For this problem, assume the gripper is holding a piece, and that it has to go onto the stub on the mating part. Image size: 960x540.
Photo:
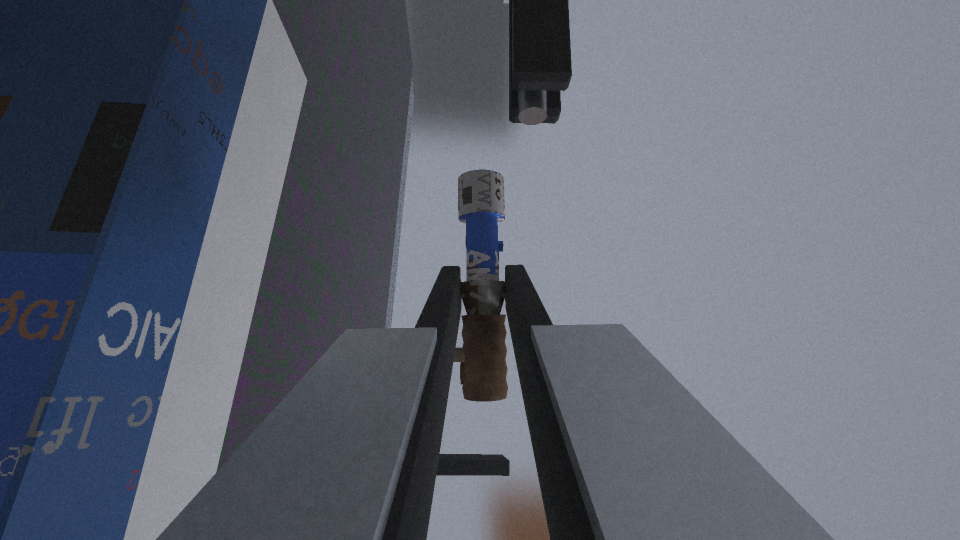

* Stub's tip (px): (532, 116)
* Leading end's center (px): (480, 178)
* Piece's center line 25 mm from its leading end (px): (482, 248)
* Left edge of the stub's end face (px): (518, 116)
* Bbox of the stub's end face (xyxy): [518, 107, 546, 125]
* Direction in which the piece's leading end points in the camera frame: [-0.02, -0.99, 0.15]
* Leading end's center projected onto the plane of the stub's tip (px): (481, 159)
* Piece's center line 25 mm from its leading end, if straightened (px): (479, 247)
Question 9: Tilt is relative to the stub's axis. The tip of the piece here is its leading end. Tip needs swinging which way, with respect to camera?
Away from the camera.
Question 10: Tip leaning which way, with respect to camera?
Toward the camera.
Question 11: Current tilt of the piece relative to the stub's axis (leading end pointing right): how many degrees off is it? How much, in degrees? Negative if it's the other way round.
-1.7
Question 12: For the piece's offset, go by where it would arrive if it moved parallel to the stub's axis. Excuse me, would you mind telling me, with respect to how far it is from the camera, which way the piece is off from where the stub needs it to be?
Too far from the camera
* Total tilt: 5.6°
